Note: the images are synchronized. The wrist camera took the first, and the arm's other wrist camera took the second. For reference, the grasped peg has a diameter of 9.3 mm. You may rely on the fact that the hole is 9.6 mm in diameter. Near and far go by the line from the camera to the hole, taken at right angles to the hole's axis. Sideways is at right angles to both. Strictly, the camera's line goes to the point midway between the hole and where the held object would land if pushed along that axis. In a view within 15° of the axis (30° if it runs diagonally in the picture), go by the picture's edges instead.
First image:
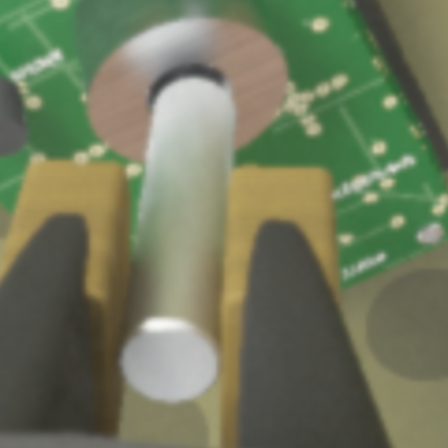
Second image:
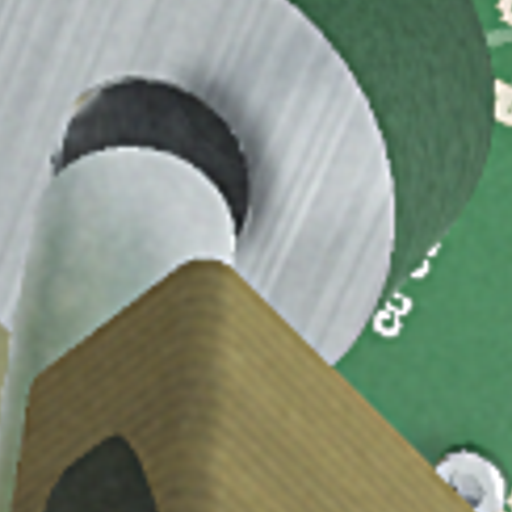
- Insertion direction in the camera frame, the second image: [0.39, -0.34, 0.86]
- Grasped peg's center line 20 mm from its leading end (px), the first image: (185, 206)
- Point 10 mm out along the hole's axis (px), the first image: (204, 157)
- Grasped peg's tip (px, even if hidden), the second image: (132, 233)

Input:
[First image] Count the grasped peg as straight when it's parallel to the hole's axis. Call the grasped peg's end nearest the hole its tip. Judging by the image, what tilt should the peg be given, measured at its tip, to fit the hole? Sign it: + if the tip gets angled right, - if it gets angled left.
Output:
-10°

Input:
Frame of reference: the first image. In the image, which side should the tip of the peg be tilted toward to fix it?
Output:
Left
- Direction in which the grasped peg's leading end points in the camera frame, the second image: [0.03, -0.42, 0.91]
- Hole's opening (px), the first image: (188, 96)
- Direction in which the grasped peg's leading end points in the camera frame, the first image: [0.03, -0.42, 0.91]

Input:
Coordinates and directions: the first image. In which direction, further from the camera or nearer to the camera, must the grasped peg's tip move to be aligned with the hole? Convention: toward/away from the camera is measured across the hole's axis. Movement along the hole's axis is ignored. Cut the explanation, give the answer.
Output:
Further

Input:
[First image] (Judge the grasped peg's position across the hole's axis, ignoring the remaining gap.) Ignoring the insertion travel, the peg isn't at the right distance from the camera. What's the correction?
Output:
Move it farther from the camera.
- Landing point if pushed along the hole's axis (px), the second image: (168, 199)
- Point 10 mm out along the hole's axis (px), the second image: (59, 265)
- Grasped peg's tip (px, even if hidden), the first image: (194, 112)
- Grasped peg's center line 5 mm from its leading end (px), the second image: (126, 287)
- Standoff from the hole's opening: 4.0 mm
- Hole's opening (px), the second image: (151, 179)

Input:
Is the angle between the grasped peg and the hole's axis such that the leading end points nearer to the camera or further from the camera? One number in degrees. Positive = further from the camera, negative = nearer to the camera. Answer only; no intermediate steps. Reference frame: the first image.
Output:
+19
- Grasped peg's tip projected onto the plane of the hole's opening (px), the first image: (188, 88)
